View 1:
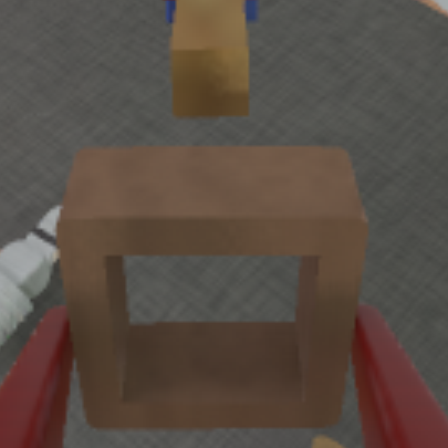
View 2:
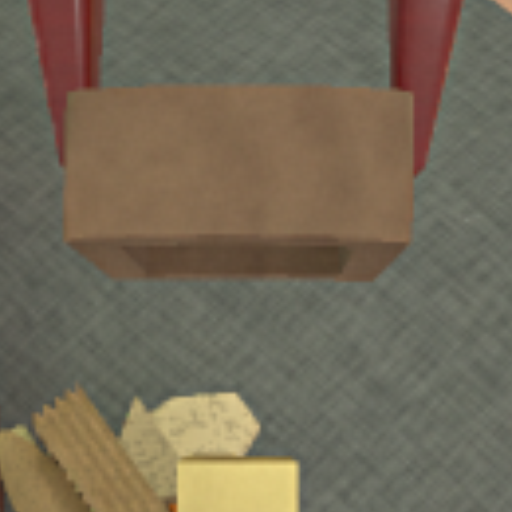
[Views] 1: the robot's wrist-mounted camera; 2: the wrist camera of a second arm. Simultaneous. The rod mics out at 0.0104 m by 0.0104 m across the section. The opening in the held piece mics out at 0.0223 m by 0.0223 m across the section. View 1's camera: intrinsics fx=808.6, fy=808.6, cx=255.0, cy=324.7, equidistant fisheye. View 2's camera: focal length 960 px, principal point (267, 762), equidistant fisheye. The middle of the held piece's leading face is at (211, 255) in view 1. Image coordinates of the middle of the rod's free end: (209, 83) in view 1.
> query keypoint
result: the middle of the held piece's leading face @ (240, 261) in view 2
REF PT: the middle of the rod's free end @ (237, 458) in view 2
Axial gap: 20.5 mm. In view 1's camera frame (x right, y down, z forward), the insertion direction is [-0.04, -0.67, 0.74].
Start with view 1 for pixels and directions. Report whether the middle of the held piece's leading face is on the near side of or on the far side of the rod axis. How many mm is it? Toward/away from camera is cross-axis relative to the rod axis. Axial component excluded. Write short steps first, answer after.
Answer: View 1: leading end at (211, 255), rod at (209, 83)
View 2: leading end at (240, 261), rod at (237, 458)
Let g be the gap along the axis, d the offset away from view 1's camera, and s the offset to the right in view 1
s ≈ 0.3 mm
In view 1 it looks 21.5 mm out along the axis: 0.42 g + 0.91 d = 21.5
In view 2 it looks 21.4 mm out along the axis: 1.0 g + 0.06 d = 21.4
Solving: g = 20.6 mm, d = 14.1 mm
=> Far side, 14.1 mm
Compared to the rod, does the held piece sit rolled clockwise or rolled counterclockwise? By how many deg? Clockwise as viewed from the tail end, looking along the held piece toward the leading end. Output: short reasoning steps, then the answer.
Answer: Across its leading end, its midline runs from (86, 257) to (337, 255)
Matched to the rod, that would run from (86, 259) to (337, 253)
So it's rolled about 1° clockwise
=> Clockwise, 1°
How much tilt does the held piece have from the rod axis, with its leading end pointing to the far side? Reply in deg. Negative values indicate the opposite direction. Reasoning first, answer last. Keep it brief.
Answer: If it were straight, the held piece would be seen about 37° from end-on
It's seen about 37° from end-on
Its tail end leans 37 - 37 = 0°
=> 0
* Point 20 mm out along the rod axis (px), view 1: (209, 155)
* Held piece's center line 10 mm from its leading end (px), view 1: (212, 307)
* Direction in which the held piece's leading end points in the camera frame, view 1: [-0.04, -0.67, 0.74]
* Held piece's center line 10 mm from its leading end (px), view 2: (241, 171)
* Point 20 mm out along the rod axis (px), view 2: (240, 244)
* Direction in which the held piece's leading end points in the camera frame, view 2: [-0.01, 0.93, 0.37]
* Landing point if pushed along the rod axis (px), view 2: (238, 450)
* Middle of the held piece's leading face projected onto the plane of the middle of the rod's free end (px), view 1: (211, 171)
